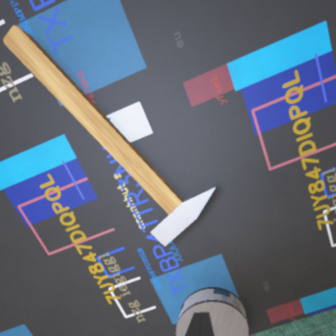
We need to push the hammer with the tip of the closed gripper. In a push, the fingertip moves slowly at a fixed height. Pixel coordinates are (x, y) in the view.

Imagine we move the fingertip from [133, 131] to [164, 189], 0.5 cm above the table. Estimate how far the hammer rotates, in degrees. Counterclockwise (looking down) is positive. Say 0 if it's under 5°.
17
